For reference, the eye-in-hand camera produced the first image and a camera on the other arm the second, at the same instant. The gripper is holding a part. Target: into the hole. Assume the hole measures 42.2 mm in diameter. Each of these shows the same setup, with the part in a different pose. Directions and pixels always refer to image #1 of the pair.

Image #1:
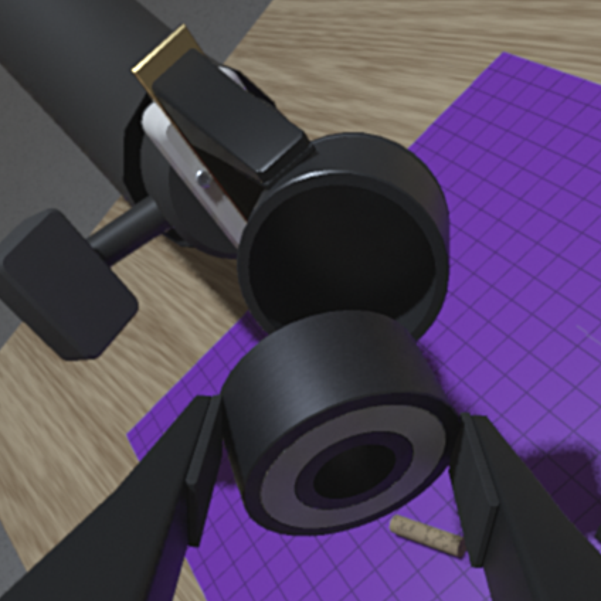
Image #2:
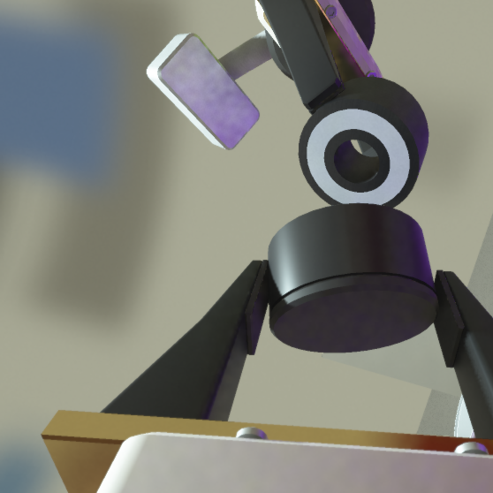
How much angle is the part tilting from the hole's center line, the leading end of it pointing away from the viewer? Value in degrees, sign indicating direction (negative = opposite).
-6

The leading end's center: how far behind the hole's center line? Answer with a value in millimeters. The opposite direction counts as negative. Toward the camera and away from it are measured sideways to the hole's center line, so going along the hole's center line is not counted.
8

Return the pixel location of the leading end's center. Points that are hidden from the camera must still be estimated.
[320, 393]

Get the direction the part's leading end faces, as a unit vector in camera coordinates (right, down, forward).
[-0.30, -0.76, 0.57]

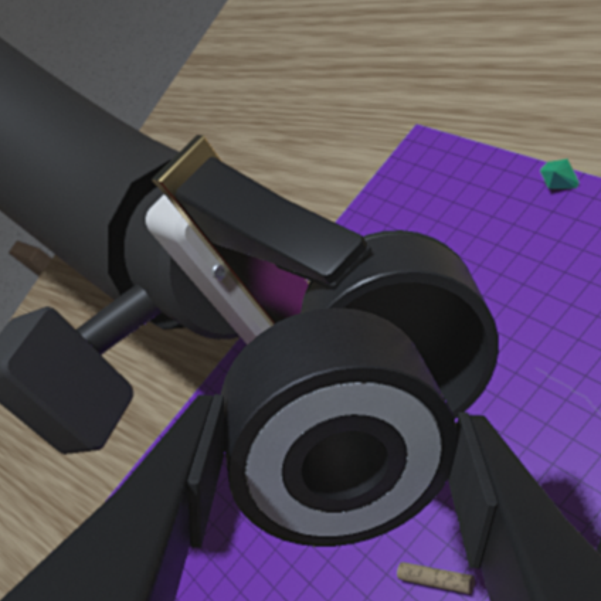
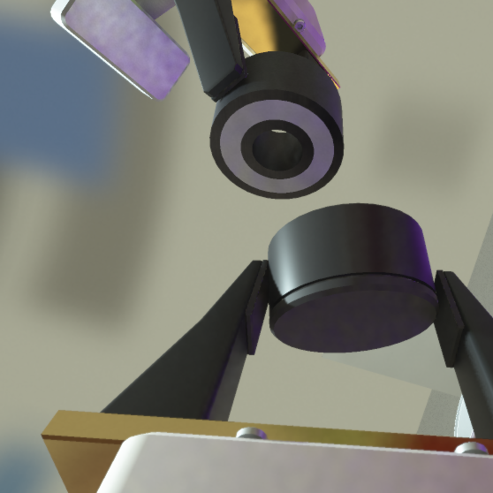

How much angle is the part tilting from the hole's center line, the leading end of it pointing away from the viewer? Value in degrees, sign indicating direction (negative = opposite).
-2

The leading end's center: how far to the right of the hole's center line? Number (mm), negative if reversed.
-18

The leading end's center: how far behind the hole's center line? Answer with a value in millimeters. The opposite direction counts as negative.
-14

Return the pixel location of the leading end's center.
[324, 402]

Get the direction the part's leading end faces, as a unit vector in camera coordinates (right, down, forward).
[-0.16, -0.62, 0.77]

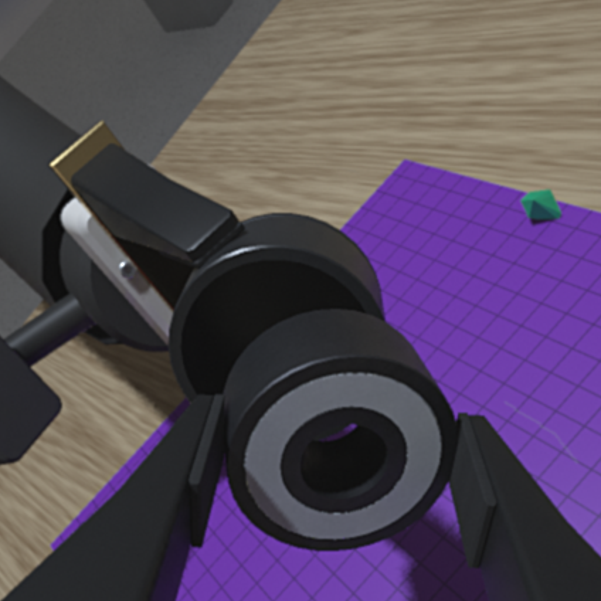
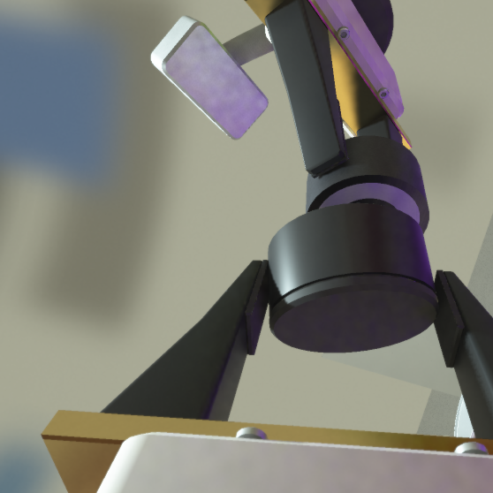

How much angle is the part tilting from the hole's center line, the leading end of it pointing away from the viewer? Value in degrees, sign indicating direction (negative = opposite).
1

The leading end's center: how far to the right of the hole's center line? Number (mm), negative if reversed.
11

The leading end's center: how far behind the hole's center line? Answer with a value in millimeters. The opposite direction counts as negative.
3

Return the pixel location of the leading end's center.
[326, 407]

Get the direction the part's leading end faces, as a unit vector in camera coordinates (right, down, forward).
[-0.13, -0.54, 0.83]

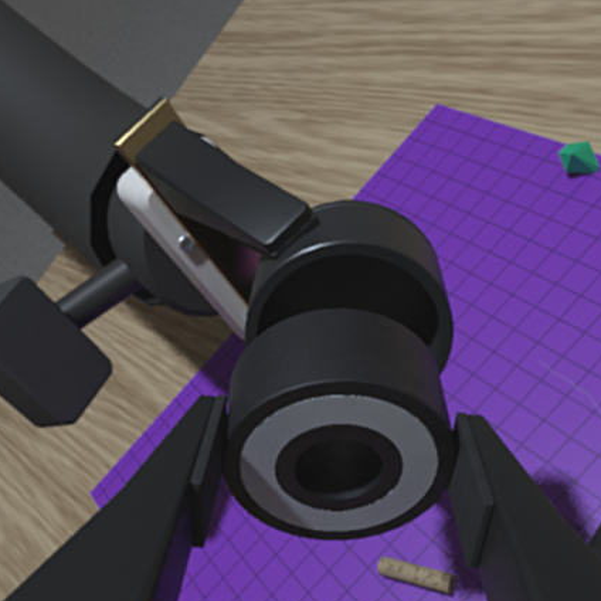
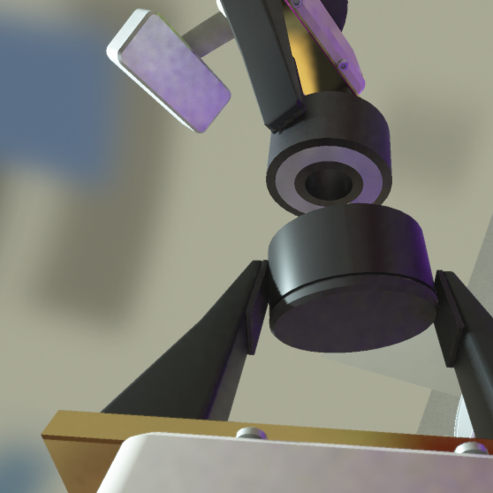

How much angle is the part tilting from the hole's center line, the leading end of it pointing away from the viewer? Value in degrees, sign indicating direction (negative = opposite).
-6

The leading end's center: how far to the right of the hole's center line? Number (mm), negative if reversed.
-3

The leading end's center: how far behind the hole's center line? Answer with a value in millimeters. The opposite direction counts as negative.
-2

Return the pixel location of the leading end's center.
[334, 397]

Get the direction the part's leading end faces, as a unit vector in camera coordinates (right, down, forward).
[0.00, -0.71, 0.70]

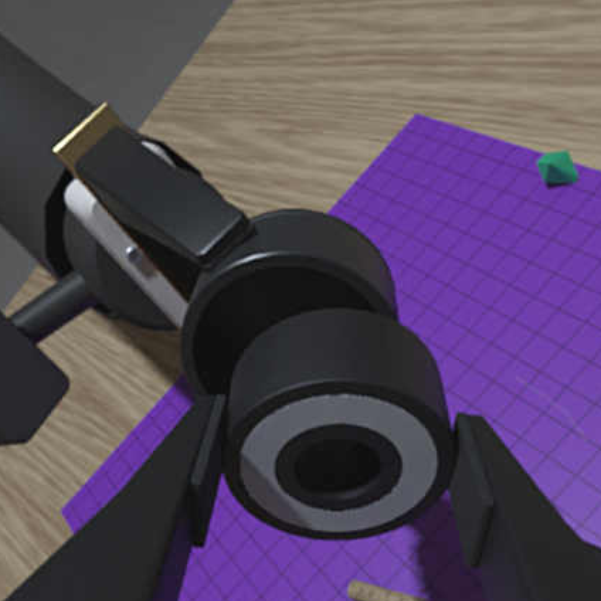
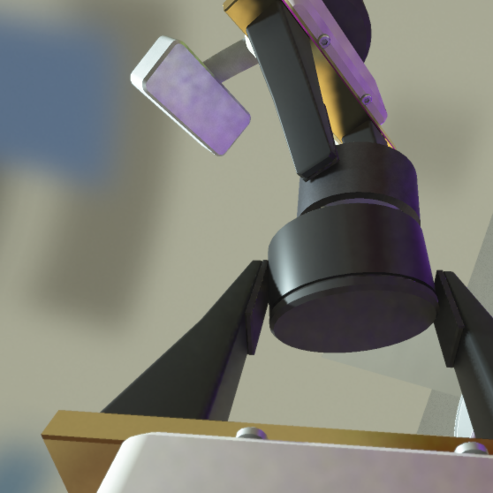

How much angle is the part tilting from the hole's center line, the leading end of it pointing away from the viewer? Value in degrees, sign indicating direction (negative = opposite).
-6

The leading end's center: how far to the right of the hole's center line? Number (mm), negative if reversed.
10

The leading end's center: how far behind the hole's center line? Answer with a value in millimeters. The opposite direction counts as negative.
1

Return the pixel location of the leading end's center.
[335, 397]

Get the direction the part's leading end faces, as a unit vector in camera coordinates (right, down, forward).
[0.01, -0.71, 0.71]

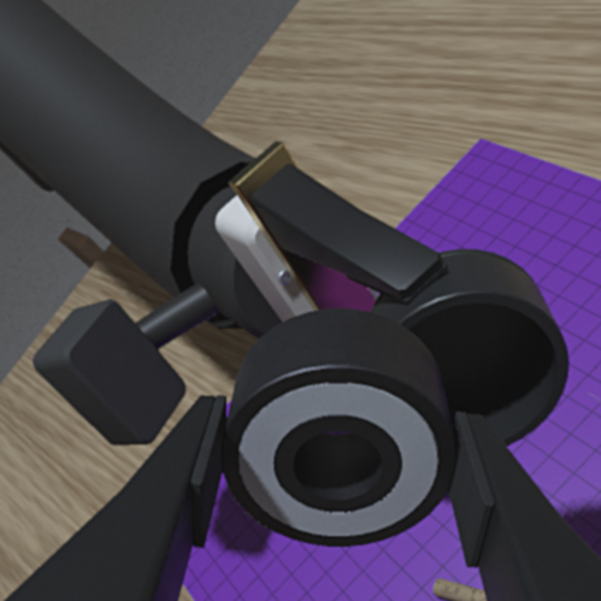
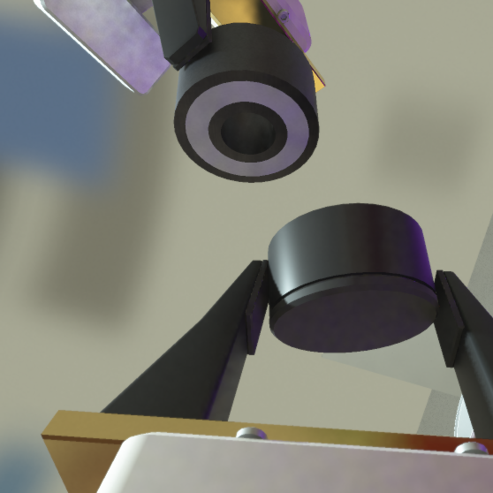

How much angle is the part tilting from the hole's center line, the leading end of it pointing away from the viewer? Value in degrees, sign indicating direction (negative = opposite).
0

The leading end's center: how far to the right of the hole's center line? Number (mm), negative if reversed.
-28

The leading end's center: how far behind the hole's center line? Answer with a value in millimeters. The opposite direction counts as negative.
-19

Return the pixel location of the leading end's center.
[338, 403]

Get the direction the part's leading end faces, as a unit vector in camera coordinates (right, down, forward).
[0.05, -0.62, 0.78]
